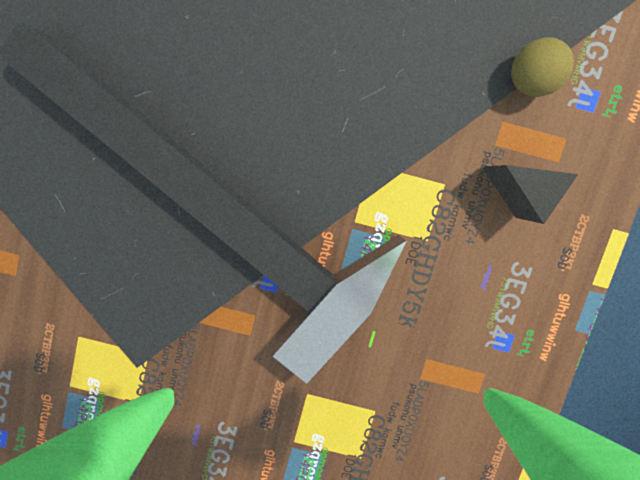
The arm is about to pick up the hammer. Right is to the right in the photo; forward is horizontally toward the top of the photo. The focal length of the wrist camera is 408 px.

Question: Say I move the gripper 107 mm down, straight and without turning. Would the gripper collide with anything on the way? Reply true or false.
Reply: false
